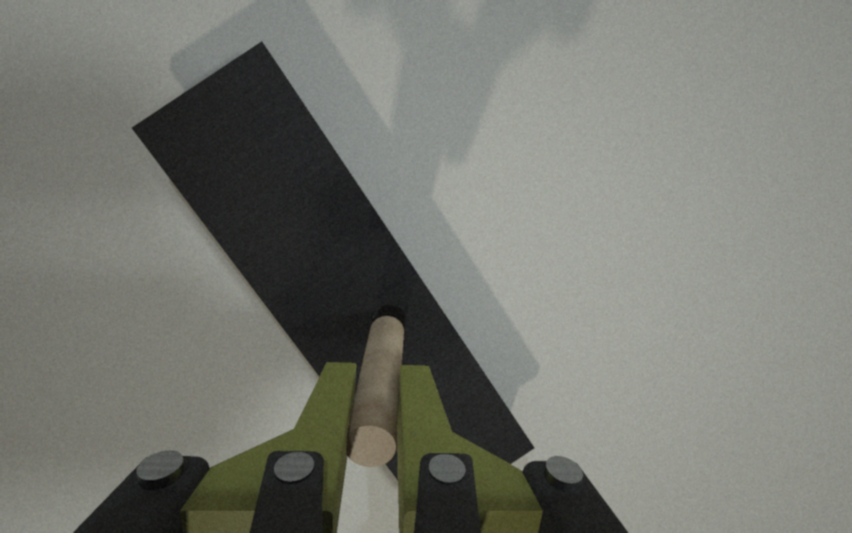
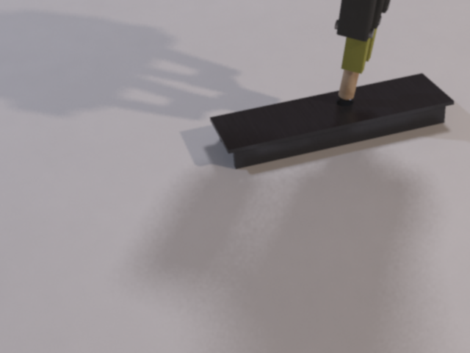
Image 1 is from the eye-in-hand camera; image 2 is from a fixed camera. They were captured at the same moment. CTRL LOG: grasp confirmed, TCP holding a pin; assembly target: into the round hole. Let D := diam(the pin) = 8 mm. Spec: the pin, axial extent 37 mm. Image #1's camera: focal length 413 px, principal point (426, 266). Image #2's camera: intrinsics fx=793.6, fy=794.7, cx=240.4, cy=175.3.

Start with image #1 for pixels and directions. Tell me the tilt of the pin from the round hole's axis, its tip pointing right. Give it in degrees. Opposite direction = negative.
4
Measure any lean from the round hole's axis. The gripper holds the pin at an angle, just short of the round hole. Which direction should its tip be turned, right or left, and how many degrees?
Left, 4 degrees
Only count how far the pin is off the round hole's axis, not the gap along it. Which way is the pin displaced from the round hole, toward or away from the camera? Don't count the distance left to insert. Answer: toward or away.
away
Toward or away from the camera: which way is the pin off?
Away from the camera
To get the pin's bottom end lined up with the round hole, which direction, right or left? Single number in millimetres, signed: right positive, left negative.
0.3
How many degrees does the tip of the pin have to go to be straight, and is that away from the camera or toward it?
12°, away from the camera
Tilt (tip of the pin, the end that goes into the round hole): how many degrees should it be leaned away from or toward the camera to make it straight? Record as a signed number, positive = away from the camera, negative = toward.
12°
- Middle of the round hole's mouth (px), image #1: (388, 323)
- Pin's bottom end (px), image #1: (387, 331)
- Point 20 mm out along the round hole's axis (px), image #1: (388, 350)
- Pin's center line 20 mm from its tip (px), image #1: (379, 380)
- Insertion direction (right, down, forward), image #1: [-0.09, -0.13, 0.99]
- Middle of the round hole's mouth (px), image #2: (344, 101)
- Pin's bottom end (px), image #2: (346, 95)
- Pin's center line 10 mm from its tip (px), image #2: (349, 79)
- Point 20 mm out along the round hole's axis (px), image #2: (344, 67)
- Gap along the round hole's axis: 4.2 mm
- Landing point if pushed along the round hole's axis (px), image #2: (346, 102)
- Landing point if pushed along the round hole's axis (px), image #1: (387, 326)
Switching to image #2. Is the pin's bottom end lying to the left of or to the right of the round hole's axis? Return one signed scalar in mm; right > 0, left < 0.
0.7
